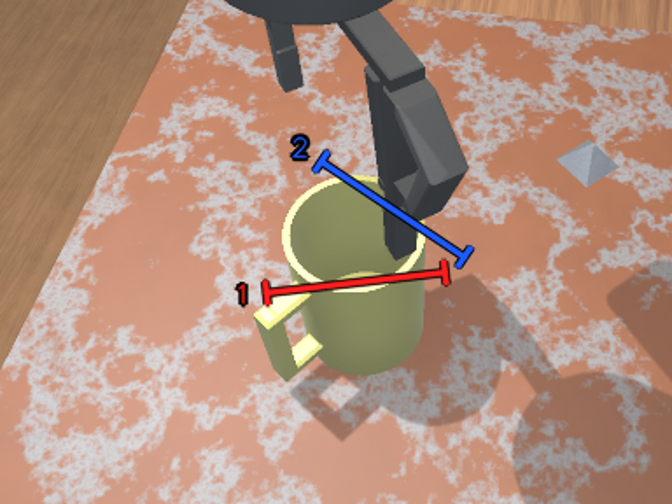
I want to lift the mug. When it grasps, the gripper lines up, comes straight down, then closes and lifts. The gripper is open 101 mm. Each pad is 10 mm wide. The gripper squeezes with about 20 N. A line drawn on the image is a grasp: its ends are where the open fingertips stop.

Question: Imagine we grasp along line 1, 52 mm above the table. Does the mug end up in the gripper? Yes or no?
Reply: Yes
